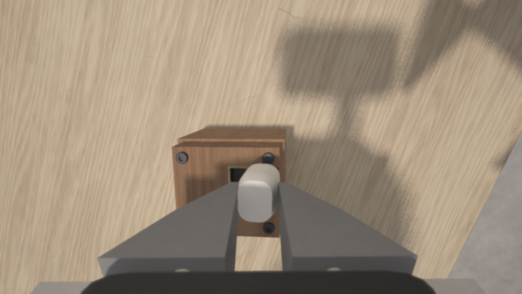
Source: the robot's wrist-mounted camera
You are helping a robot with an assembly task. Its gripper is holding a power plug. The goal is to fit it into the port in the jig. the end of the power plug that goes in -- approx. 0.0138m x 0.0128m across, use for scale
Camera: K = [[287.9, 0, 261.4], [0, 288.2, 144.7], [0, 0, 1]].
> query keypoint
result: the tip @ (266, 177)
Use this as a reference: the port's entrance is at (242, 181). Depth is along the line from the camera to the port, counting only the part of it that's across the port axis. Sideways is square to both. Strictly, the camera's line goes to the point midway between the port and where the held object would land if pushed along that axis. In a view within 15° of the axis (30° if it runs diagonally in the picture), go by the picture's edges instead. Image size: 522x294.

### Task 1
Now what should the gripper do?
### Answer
Swing the power plug's back end 2° to the right and 2° toward the viewer, pivoting on its tip. Shift the power plug 9.7 mm to the left and 8.0 mm away from the viewer. Then slide it straight in.
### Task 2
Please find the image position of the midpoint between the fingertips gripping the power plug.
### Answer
(258, 190)
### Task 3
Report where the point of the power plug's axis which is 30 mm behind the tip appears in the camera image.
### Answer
(255, 200)
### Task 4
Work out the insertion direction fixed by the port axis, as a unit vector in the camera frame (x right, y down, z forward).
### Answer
[0.10, -0.18, 0.98]
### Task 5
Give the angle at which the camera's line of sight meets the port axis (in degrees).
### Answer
20°
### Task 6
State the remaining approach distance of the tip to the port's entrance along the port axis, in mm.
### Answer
2.4 mm
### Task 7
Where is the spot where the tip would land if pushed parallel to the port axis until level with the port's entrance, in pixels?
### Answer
(266, 175)
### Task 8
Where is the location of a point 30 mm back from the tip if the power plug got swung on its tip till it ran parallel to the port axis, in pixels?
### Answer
(259, 198)
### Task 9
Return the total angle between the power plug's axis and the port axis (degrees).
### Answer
3°
